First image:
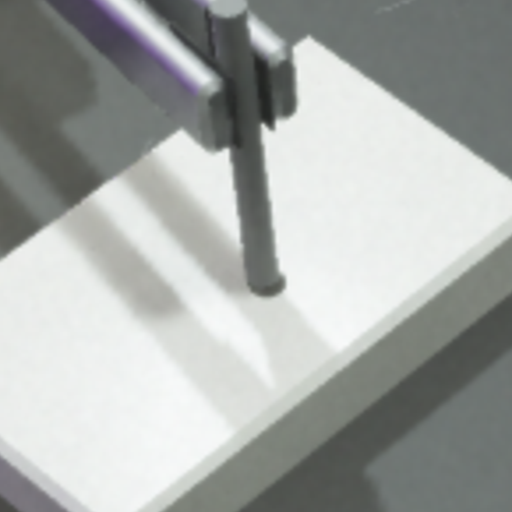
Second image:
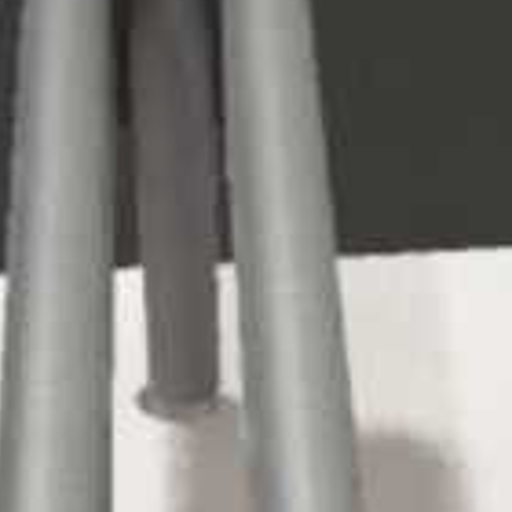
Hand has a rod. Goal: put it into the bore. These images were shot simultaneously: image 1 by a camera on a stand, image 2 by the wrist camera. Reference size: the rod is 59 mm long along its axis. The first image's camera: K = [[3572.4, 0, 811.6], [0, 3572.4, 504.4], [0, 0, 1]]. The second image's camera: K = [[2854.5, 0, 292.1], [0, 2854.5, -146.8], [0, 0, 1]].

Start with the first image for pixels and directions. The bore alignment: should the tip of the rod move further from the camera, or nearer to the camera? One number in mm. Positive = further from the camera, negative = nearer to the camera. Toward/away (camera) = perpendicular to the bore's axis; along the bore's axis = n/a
-0.3
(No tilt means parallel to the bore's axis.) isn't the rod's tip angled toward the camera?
yes
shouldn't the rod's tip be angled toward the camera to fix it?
no
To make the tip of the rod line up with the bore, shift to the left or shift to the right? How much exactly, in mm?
0.7 mm right
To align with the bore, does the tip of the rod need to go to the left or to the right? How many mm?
0.7 mm right
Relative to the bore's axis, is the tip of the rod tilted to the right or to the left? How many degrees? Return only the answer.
2° left
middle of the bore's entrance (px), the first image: (268, 282)
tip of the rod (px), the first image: (262, 275)
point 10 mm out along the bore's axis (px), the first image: (261, 245)
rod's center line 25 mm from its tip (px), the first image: (248, 165)
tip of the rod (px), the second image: (184, 382)
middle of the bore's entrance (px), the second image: (177, 398)
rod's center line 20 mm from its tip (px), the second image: (175, 172)
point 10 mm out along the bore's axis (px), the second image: (183, 290)
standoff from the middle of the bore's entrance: 1.9 mm
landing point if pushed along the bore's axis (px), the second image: (183, 402)
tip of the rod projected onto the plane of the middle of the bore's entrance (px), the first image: (263, 282)
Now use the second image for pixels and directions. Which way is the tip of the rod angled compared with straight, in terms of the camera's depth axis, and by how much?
Away from the camera, 5°
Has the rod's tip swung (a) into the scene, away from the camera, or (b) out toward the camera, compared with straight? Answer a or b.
a
